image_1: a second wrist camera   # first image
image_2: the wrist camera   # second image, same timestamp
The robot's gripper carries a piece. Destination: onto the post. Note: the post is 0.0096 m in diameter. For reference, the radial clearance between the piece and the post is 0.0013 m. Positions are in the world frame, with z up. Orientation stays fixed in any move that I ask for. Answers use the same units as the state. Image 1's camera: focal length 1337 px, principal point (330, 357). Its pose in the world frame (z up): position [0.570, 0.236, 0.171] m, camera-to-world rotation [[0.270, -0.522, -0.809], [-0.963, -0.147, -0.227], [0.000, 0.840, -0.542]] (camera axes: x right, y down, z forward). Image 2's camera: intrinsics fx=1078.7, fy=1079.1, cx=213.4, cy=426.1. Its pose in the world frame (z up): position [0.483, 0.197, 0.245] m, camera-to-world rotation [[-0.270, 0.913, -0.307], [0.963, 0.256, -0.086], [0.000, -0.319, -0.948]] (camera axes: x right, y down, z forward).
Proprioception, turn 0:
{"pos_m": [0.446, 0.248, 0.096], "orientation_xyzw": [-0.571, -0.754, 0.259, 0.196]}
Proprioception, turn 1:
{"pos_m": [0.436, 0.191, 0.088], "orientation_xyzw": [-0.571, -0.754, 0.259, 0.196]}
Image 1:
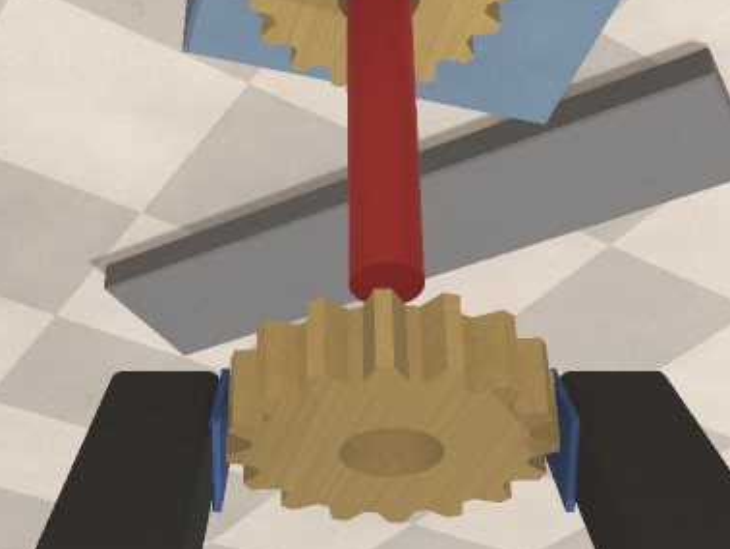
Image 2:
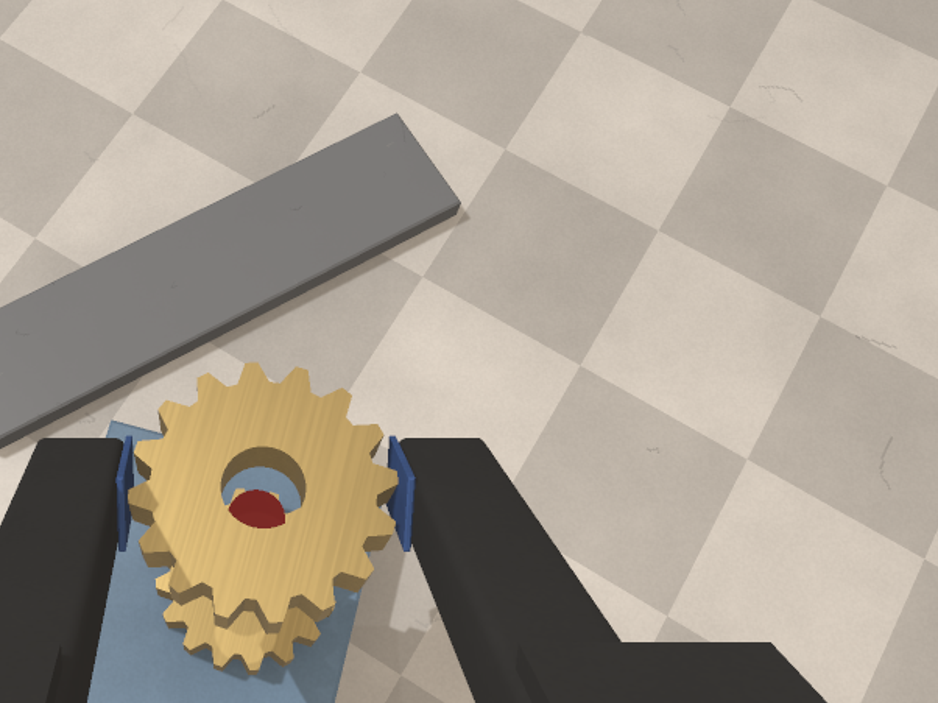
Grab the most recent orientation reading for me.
[-0.571, -0.754, 0.259, 0.196]
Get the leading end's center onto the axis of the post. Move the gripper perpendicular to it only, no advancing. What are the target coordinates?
[0.434, 0.190, 0.088]
